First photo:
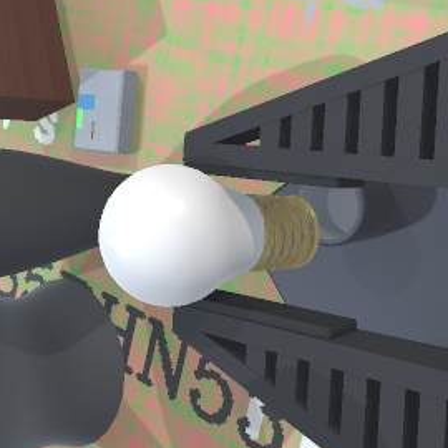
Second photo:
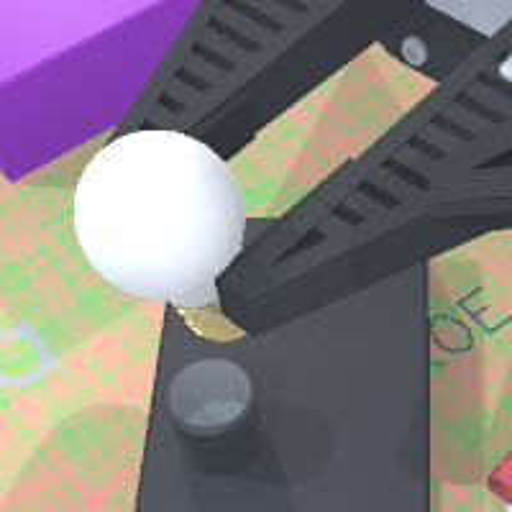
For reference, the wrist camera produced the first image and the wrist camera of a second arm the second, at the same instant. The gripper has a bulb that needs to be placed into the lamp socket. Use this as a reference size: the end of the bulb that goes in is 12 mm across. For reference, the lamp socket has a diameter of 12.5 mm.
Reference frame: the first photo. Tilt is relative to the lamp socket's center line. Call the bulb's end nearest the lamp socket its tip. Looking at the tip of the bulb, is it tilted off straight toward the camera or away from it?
Toward

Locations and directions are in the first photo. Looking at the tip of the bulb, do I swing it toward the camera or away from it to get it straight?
Away

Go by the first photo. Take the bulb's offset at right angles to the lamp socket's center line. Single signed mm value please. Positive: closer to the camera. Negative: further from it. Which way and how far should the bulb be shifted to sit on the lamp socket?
-4

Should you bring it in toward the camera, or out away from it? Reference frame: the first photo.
Out away from it

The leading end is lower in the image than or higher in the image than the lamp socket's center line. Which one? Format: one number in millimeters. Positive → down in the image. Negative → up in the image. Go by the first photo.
4

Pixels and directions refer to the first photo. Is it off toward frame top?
No

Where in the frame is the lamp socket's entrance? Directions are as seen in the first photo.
[327, 205]

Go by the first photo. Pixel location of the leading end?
[294, 231]

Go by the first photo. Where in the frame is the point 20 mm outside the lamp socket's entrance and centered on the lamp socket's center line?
[269, 210]

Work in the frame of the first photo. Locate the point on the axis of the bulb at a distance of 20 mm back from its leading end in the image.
[196, 233]

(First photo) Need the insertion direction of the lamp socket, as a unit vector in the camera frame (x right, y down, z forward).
[0.62, 0.05, 0.79]

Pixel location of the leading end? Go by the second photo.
[227, 305]

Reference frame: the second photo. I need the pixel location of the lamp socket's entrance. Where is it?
[210, 392]

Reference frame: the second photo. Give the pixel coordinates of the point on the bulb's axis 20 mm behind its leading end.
[175, 235]

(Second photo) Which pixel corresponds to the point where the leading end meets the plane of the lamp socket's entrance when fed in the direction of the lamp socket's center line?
[245, 382]

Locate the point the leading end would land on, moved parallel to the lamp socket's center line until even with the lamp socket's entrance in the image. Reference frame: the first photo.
[349, 224]

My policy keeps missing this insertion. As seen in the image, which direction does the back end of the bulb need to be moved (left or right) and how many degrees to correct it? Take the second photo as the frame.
Right, 13 degrees

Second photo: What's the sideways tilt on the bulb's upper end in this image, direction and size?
Left, 13°
